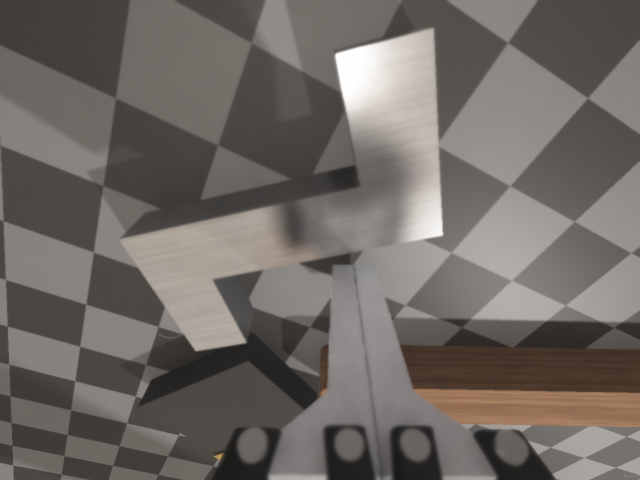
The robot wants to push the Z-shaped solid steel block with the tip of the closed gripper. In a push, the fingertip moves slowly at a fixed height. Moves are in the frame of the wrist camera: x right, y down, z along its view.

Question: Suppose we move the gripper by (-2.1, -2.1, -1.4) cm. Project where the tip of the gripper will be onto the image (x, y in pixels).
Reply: (277, 214)

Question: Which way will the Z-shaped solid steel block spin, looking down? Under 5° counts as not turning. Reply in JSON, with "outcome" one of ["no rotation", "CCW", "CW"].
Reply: {"outcome": "CCW"}
